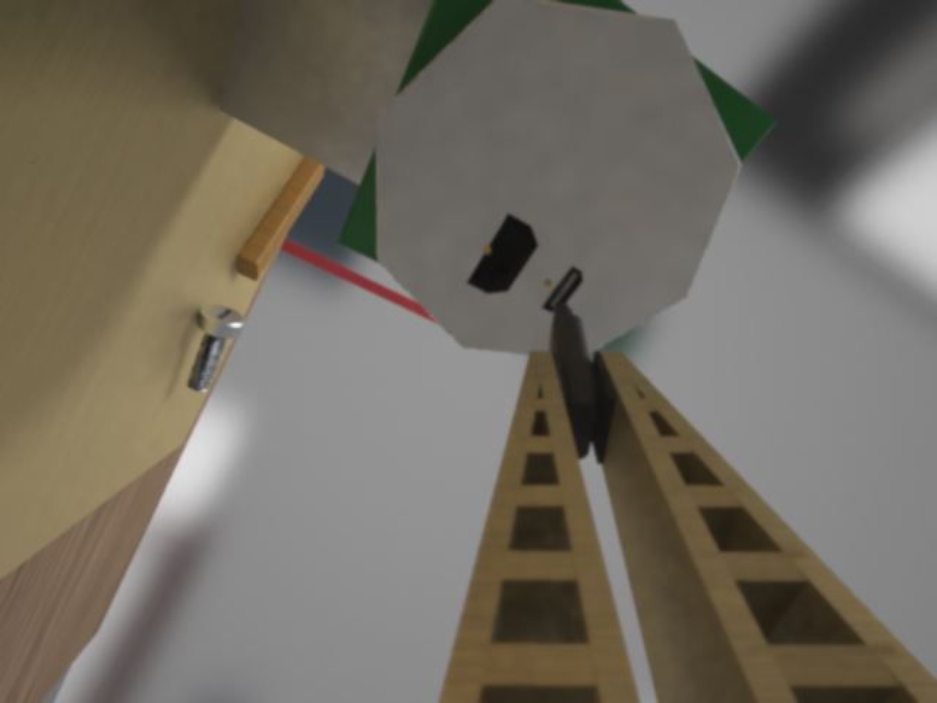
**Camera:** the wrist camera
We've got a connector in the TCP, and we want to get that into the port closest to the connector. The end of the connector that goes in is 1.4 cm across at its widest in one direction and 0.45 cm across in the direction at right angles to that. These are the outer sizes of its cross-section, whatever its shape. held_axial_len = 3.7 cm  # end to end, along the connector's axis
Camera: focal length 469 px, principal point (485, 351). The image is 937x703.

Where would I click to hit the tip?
(560, 325)
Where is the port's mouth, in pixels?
(564, 291)
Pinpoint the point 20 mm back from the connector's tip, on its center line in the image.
(568, 376)
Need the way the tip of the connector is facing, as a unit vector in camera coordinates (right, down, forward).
[0.04, -0.61, 0.79]
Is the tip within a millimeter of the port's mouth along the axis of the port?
No
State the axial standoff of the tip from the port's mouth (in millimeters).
12
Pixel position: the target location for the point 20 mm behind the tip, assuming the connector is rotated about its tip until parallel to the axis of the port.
(571, 373)
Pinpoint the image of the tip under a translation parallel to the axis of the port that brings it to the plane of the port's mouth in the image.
(555, 302)
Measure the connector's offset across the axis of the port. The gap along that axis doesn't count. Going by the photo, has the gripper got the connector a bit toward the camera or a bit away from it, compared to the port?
A bit away from the camera, 3 mm.
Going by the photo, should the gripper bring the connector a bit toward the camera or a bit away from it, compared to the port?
A bit toward the camera, 3 mm.
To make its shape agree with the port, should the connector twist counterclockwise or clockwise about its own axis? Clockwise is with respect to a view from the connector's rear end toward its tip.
Clockwise
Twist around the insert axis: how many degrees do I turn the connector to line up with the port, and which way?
29°, clockwise
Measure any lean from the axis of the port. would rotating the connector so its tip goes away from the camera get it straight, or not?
yes
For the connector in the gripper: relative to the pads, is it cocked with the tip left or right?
Right
